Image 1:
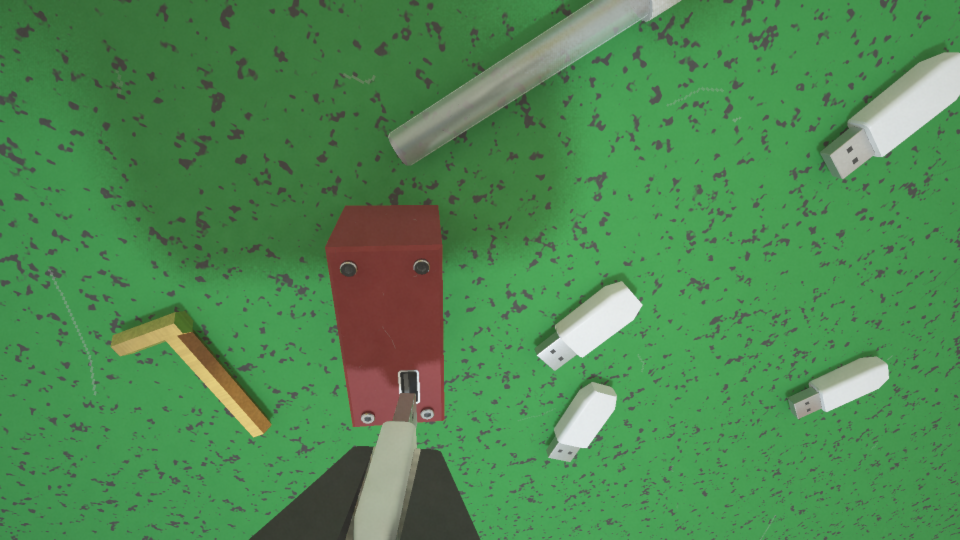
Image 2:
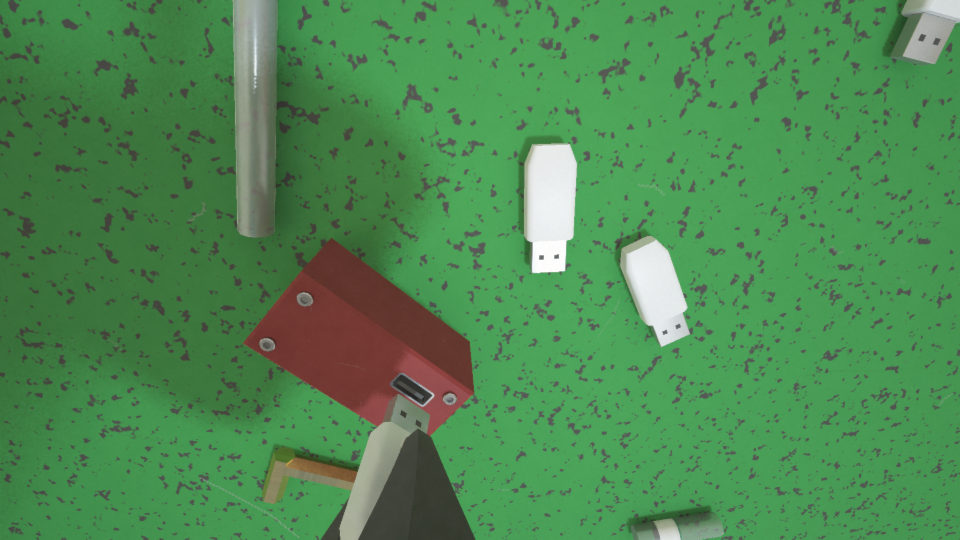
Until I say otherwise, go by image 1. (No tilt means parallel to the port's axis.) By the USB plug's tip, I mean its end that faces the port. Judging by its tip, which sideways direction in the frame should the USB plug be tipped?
Left
